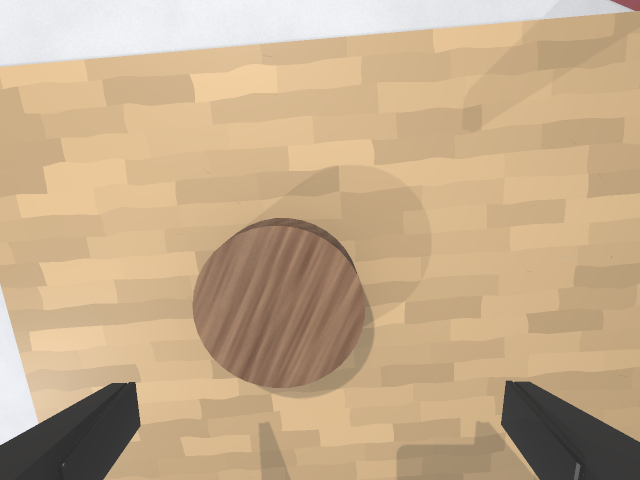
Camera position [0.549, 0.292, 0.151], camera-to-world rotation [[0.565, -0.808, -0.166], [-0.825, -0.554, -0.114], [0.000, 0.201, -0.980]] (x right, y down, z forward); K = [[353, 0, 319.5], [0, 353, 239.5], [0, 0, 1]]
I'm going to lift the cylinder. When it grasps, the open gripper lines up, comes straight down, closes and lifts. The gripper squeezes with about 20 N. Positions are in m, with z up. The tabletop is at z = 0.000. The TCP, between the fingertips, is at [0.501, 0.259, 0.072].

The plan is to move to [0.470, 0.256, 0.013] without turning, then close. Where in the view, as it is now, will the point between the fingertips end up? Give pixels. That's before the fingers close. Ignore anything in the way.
[286, 369]

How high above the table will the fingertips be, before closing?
0.013 m

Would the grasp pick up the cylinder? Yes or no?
No
